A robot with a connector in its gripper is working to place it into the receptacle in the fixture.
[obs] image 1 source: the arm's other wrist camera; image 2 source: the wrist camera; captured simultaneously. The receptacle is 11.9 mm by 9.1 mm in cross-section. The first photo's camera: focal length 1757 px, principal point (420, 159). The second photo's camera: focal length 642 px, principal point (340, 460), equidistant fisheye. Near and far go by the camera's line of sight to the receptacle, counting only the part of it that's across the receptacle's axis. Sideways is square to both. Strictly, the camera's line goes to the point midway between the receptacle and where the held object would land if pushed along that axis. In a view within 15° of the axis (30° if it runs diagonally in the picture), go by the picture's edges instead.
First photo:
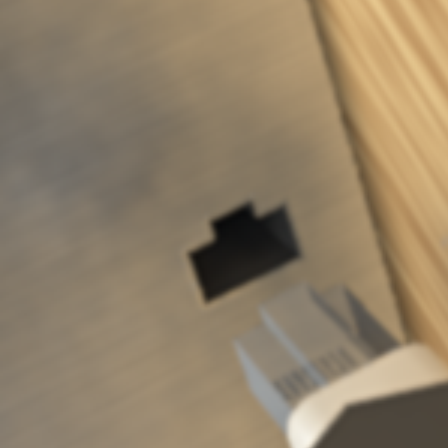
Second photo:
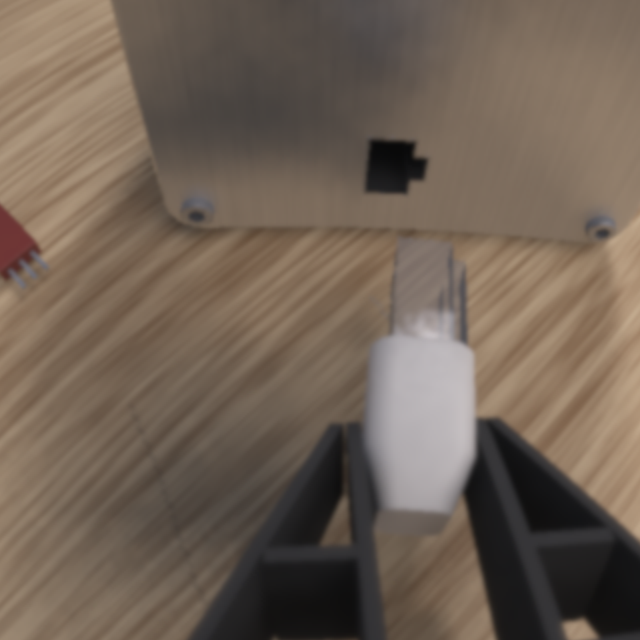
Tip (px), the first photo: (295, 336)
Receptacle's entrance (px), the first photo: (244, 254)
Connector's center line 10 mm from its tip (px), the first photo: (342, 389)
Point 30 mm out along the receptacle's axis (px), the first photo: (378, 371)
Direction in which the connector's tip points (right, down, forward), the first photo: [-0.48, -0.40, 0.78]
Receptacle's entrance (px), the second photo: (389, 167)
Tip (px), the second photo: (419, 267)
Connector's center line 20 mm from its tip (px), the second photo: (416, 407)
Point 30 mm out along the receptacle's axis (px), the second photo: (399, 335)
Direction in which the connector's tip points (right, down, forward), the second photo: [0.08, -0.93, 0.36]
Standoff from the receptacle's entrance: 22.2 mm
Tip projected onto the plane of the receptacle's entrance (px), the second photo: (409, 149)
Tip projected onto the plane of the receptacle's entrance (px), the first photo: (204, 252)
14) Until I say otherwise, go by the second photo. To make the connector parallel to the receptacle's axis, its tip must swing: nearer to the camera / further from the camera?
Nearer
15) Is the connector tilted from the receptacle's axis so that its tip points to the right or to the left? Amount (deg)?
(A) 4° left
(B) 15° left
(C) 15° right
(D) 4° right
D
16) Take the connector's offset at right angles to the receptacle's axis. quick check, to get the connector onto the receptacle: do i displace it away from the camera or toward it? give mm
away from the camera, 3.7 mm
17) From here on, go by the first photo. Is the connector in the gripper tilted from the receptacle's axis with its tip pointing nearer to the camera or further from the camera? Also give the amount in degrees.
4° nearer
